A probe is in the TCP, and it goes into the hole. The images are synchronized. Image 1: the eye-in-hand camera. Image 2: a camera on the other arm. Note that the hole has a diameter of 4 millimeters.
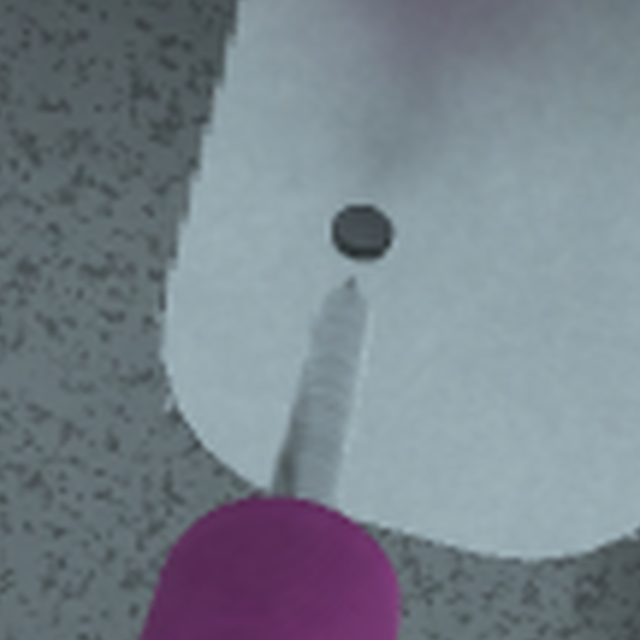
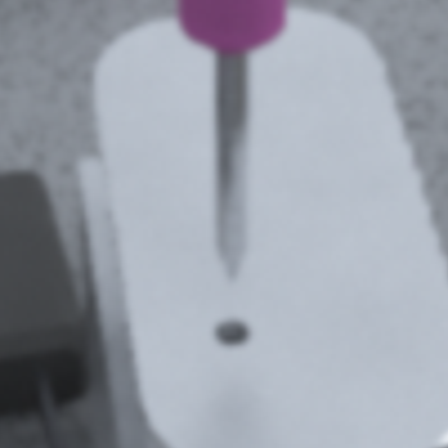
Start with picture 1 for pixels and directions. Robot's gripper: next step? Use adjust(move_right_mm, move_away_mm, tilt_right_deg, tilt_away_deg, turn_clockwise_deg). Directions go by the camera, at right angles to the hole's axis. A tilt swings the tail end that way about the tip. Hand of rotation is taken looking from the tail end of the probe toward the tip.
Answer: adjust(0.0, 0.0, 0, 0, 0)
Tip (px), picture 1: [350, 282]
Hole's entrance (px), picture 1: [362, 233]
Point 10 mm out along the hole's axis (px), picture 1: [347, 296]
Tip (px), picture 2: [231, 281]
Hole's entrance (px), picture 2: [232, 333]
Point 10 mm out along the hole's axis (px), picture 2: [231, 268]
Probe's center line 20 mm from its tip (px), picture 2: [232, 144]
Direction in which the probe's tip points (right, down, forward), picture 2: [0.02, 0.81, 0.59]
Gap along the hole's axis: 8.0 mm
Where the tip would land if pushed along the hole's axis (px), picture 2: [232, 333]
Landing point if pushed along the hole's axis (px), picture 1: [362, 233]
